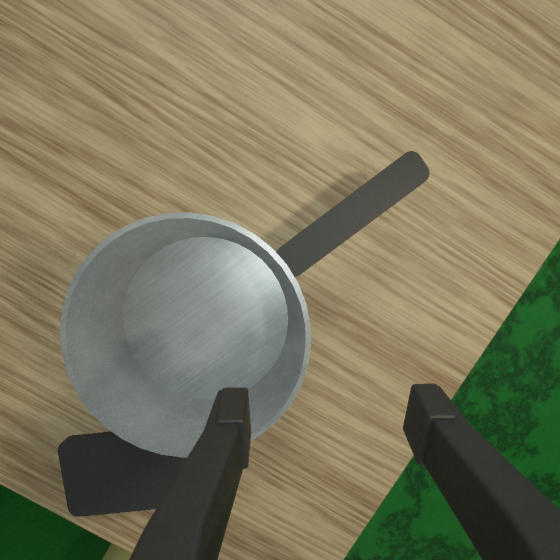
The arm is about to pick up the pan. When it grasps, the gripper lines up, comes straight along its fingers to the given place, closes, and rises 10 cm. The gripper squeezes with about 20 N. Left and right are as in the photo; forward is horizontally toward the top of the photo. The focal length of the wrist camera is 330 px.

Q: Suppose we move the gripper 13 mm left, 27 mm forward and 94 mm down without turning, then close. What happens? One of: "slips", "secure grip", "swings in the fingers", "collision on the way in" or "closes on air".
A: swings in the fingers
